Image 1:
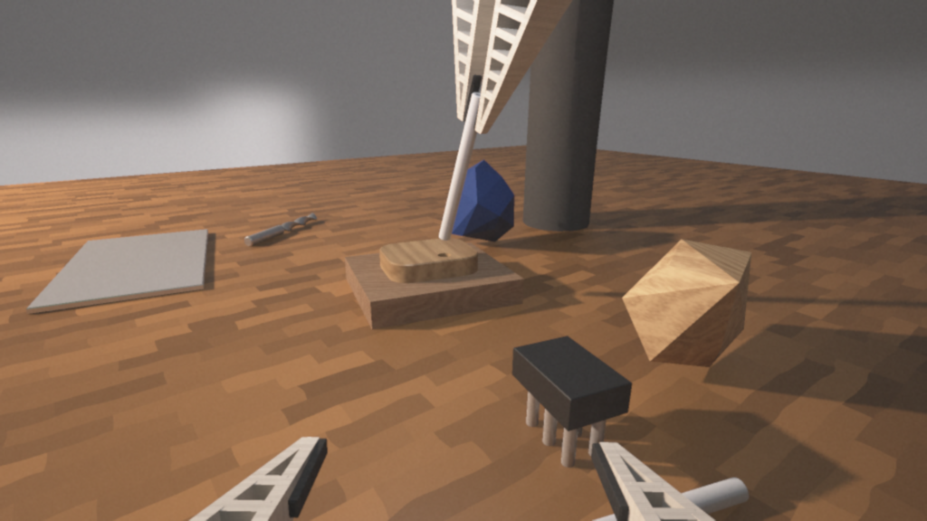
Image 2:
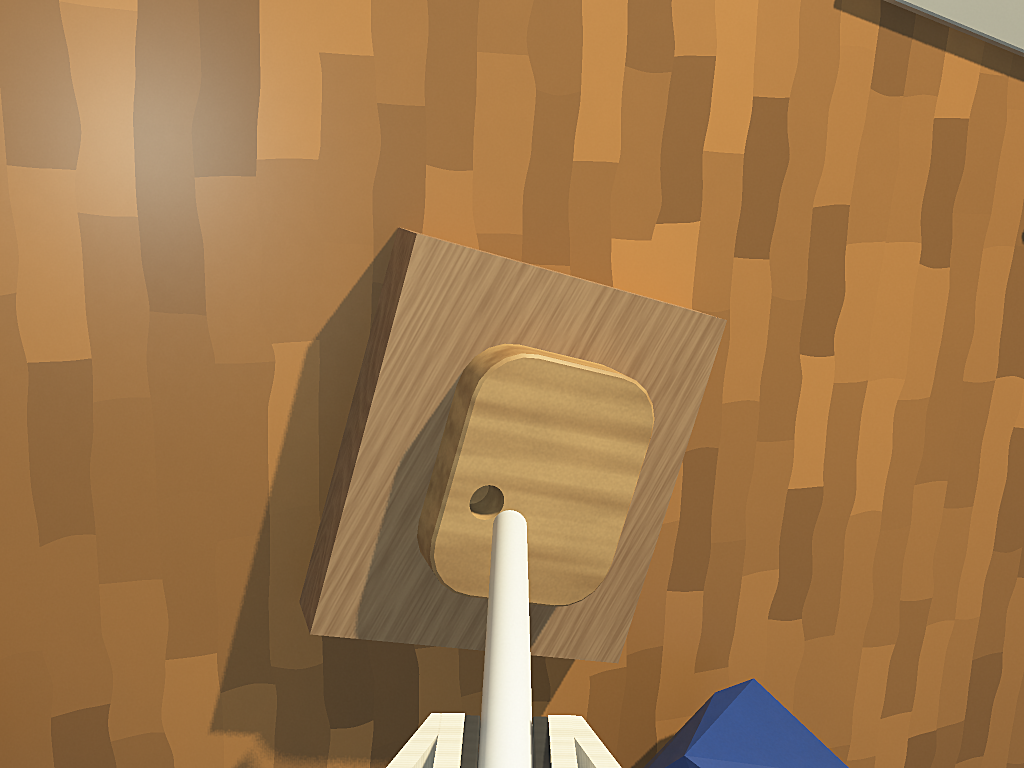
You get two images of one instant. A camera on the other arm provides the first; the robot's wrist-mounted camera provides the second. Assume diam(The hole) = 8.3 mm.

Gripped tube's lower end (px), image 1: (444, 237)
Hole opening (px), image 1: (444, 255)
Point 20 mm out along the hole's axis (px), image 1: (443, 224)
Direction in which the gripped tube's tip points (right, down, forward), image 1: [-0.22, 0.78, 0.58]
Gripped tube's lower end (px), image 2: (509, 526)
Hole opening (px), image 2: (487, 502)
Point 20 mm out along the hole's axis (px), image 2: (518, 536)
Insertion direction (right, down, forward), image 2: [-0.35, -0.23, 0.91]
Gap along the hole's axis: 11.1 mm
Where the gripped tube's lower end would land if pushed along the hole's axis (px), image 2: (492, 507)
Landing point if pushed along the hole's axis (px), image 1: (444, 254)
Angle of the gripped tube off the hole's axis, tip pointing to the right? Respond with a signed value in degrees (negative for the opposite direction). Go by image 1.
-12
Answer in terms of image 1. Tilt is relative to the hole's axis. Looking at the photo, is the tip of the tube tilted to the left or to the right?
To the left.
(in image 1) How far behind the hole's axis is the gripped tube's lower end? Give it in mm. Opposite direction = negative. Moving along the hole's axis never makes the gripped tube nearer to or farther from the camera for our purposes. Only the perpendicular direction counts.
1.9
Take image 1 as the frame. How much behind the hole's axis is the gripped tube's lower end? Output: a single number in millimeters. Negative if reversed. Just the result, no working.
1.9
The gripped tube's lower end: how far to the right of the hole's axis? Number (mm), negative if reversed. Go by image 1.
0.4
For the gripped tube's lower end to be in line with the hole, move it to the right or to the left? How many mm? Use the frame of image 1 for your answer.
0.4 mm left
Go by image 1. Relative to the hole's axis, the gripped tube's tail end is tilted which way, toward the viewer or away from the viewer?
Toward
